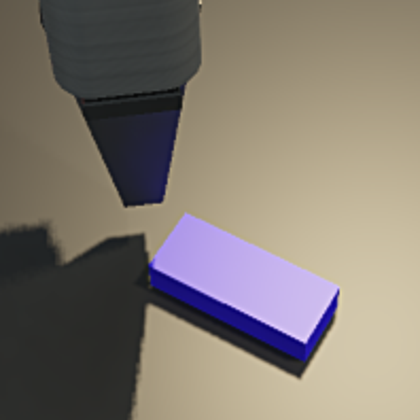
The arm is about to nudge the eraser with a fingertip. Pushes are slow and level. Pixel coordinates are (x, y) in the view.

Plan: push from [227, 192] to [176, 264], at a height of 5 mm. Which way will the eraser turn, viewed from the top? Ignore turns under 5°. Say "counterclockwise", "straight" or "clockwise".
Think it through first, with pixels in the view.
In the view, it goes mostly down.
The center of mass is at [244, 286].
The push's line passes left of the center of mass.
Pushing down, left of the center of mass, turns it counterclockwise.
Answer: counterclockwise
